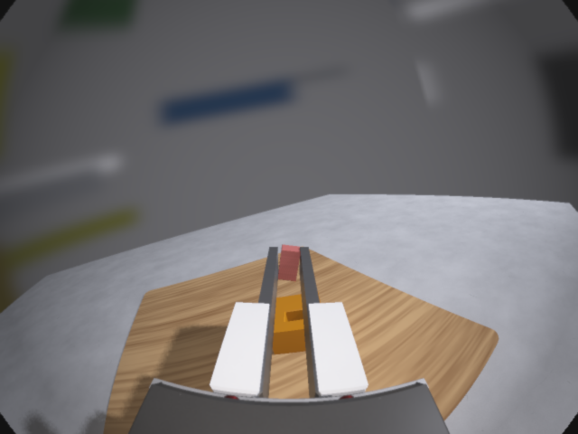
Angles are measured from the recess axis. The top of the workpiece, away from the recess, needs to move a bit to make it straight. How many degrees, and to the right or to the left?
17° to the left
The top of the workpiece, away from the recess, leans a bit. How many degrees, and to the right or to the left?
17° to the right
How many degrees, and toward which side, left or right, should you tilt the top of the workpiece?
17 degrees, left
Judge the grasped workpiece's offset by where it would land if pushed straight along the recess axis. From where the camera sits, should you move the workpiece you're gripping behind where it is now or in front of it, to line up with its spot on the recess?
In front
